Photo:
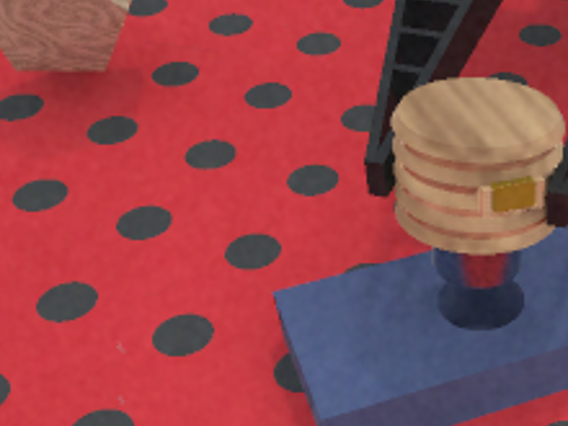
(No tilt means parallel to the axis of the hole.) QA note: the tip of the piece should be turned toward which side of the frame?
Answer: Right
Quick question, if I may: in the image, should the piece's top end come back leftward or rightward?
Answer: It should come back 2.7° leftward.
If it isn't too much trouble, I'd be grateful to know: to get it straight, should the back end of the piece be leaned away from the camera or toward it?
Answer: Toward
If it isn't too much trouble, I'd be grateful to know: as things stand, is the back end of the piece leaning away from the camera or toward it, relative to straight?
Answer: Away
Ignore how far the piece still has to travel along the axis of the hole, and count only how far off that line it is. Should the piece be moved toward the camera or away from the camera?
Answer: away from the camera
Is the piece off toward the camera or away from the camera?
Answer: toward the camera
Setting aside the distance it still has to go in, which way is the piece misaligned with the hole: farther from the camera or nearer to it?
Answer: Nearer
